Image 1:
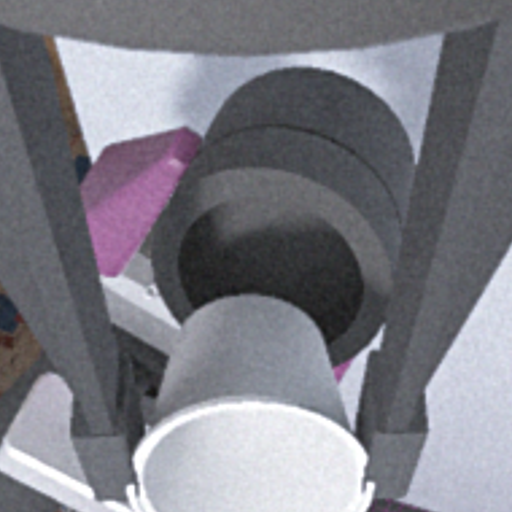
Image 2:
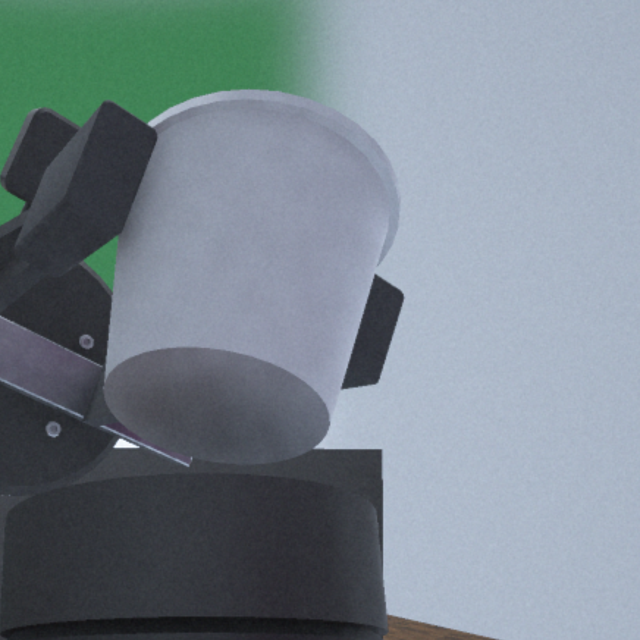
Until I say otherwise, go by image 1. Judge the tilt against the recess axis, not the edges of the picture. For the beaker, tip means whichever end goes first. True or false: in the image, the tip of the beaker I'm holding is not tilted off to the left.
False
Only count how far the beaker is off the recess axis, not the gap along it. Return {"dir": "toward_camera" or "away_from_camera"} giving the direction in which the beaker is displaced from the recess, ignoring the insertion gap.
{"dir": "away_from_camera"}
